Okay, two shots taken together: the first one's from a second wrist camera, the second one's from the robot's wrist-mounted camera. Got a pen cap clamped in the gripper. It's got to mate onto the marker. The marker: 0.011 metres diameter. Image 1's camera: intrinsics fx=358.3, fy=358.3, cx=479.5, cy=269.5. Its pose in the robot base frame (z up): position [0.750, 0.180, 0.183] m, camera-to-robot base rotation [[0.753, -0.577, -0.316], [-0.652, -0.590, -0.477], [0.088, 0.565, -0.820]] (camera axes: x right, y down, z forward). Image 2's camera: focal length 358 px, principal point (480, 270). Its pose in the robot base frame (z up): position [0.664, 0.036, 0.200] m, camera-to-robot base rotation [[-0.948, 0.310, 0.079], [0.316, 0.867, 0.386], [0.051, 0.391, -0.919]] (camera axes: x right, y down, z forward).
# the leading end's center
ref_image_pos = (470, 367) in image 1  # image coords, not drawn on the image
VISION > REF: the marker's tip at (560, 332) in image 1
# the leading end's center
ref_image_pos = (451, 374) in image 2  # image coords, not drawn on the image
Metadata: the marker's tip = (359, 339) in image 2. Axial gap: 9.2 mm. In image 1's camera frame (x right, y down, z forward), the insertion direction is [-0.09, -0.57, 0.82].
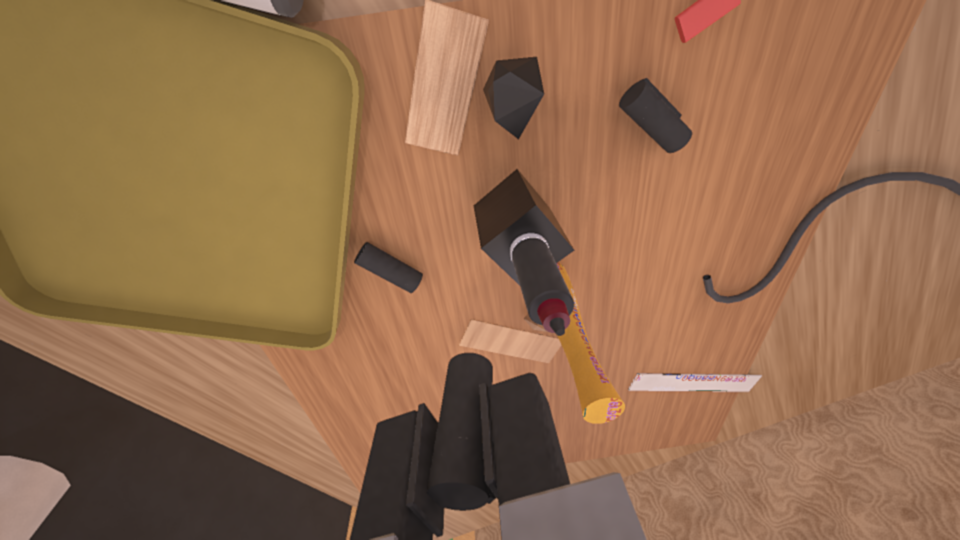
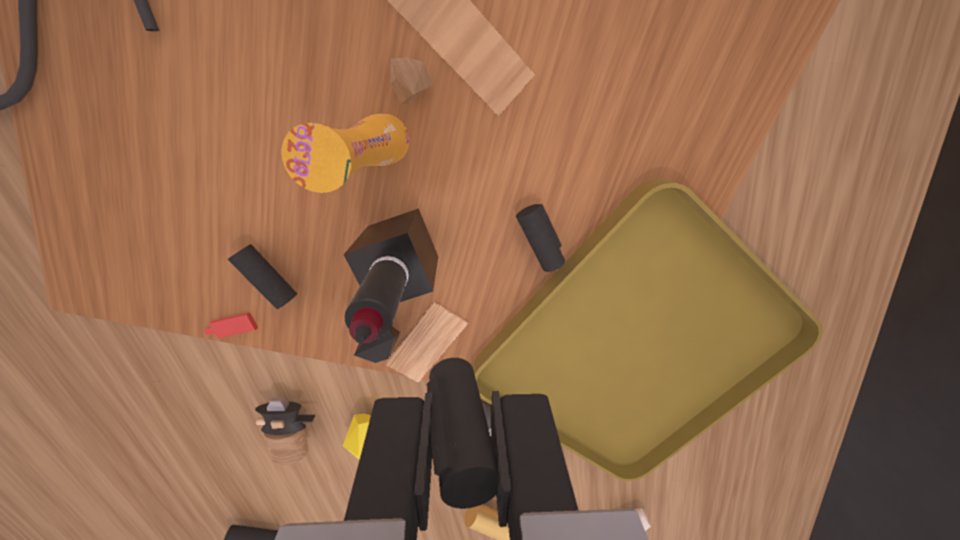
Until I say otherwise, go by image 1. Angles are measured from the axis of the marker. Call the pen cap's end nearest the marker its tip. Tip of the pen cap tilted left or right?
Right
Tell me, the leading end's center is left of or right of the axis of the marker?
left
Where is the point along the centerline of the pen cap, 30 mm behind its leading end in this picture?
(461, 460)
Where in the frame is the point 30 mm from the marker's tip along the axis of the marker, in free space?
(589, 409)
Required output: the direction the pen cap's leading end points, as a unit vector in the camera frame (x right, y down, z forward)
[0.06, -0.57, 0.82]
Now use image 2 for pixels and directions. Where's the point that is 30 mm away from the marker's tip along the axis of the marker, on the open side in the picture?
(330, 404)
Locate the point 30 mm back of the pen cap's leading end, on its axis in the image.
(465, 455)
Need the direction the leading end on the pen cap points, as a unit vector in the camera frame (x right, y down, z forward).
[-0.19, -0.43, 0.88]
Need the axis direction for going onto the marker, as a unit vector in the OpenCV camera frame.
[-0.05, -0.39, 0.92]
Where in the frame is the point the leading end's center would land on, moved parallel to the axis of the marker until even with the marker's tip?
(452, 357)
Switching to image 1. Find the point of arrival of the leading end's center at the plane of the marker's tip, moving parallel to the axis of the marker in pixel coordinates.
(468, 346)
